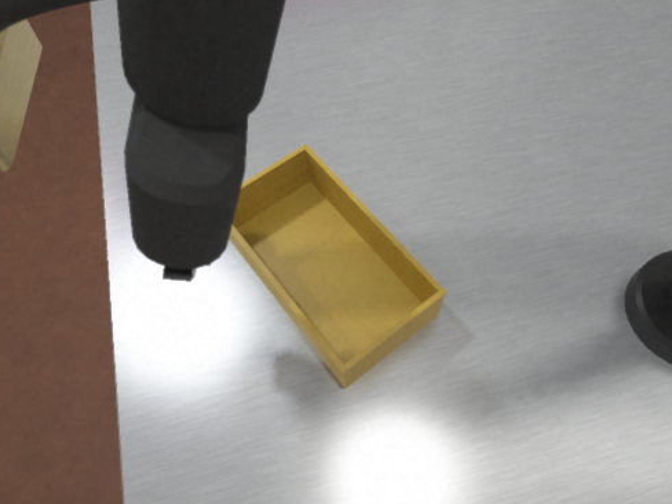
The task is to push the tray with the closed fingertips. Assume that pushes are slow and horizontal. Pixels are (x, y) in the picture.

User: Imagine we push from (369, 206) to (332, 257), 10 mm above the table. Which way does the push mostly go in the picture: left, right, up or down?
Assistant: down

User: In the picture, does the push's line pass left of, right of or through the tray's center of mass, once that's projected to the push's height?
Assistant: Through it

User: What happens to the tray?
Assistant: It slides along with almost no turn.
